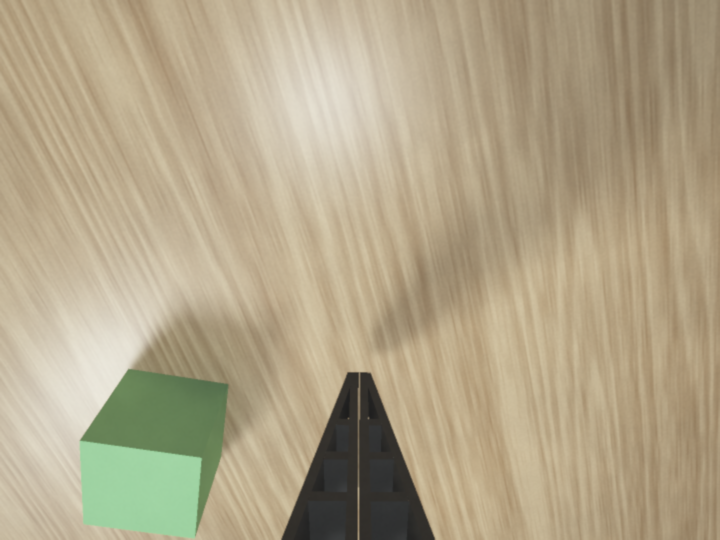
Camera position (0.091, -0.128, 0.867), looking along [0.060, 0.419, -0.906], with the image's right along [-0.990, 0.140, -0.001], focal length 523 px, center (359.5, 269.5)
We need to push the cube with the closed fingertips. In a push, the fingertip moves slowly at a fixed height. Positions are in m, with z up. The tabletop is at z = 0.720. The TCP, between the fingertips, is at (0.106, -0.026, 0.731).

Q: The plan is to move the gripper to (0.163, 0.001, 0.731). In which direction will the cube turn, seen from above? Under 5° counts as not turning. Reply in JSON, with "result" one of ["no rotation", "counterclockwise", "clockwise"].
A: {"result": "clockwise"}

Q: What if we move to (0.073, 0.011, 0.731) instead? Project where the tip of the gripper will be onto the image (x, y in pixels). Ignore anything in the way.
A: (468, 458)

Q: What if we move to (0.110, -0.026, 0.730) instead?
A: (346, 383)

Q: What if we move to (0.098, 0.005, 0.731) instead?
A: (394, 452)
